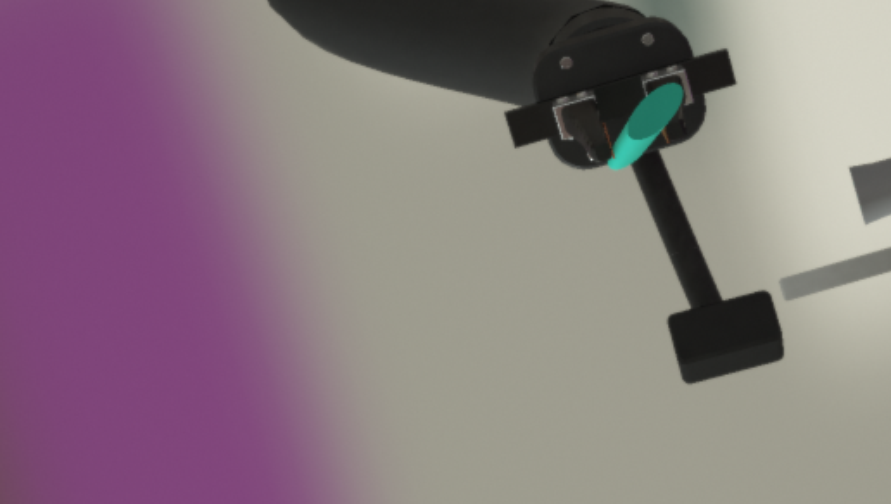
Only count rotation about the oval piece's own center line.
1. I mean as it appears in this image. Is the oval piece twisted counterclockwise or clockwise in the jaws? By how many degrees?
Counterclockwise, 30°
